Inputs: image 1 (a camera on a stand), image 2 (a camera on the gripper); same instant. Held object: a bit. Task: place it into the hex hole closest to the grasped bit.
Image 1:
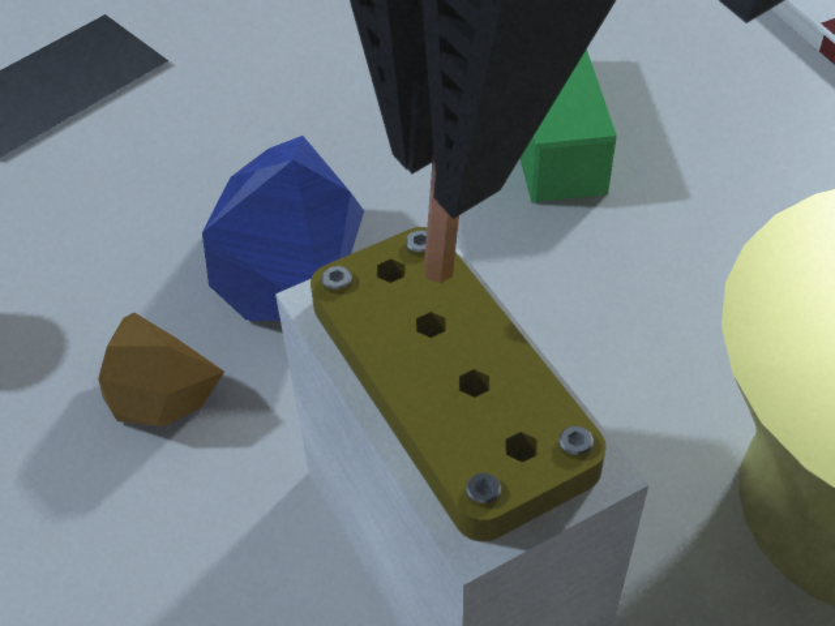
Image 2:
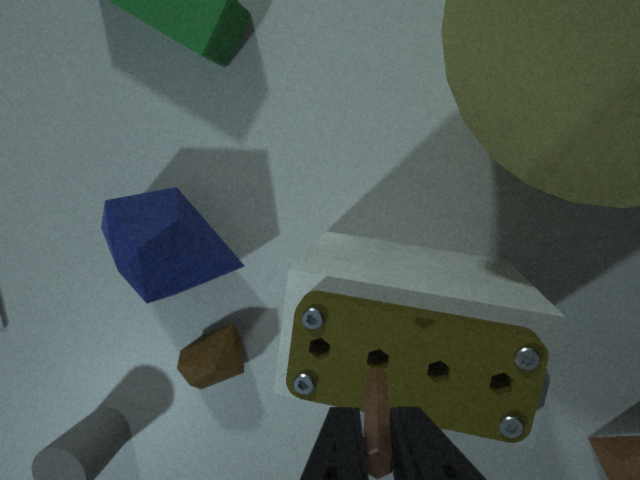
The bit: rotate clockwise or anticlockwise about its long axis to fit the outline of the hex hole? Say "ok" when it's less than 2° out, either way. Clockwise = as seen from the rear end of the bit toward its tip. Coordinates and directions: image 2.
Clockwise

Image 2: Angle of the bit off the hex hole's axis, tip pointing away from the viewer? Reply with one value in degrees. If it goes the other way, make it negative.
3

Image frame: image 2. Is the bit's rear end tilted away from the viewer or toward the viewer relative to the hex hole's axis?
Toward

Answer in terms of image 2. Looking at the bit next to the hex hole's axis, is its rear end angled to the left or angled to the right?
Right

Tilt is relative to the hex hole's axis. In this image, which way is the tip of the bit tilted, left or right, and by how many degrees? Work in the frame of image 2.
Left, 3 degrees

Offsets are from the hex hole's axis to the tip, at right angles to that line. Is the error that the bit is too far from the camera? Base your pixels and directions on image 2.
No

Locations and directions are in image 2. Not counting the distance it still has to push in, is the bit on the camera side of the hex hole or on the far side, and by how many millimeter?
On the camera side, 2 mm.

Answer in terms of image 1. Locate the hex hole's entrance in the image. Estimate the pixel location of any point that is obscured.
(430, 324)

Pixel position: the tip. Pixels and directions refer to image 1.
(438, 273)

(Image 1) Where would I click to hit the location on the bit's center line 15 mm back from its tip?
(443, 218)

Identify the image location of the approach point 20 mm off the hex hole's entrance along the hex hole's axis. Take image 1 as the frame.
(429, 257)

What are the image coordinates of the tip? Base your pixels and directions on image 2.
(376, 377)

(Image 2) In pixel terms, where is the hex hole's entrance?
(378, 359)

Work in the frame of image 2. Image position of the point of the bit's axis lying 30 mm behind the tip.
(377, 443)

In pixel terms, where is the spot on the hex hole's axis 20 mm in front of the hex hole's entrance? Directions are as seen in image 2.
(374, 395)

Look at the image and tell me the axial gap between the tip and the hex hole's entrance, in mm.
14 mm

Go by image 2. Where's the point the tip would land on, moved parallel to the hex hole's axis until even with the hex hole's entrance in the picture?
(378, 353)

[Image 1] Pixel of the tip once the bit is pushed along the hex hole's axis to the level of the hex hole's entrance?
(438, 320)

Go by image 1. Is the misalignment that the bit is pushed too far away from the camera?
Yes

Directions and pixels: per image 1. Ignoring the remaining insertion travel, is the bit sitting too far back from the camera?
Yes.

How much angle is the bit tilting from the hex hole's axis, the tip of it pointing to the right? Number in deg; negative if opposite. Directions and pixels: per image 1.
-4

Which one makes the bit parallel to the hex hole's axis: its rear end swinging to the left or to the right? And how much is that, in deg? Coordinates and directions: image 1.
Left, 4°
